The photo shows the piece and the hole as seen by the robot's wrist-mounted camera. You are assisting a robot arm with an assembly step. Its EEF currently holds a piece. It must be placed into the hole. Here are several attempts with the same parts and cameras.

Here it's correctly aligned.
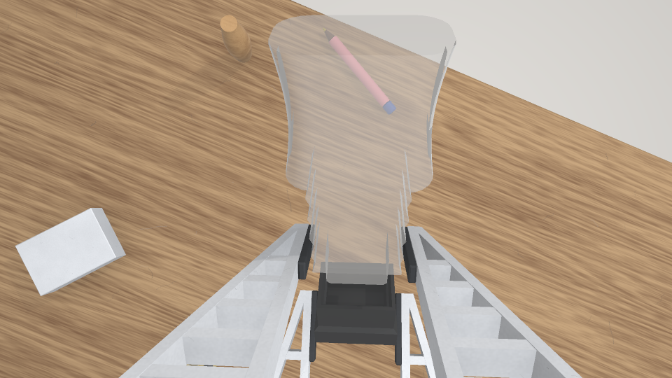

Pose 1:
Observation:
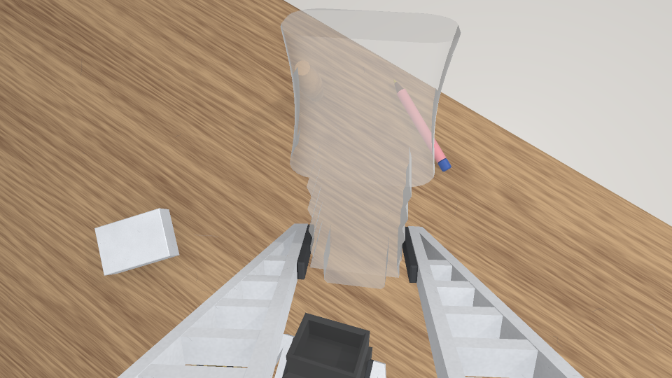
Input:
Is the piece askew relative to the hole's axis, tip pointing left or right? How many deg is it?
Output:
1° left
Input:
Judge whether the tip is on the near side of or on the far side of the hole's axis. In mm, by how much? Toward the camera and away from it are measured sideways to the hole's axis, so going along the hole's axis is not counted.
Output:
6.2 mm to the far side
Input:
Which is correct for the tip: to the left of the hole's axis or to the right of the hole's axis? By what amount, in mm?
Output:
9.9 mm right
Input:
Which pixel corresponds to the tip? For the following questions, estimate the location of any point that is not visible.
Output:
(355, 272)
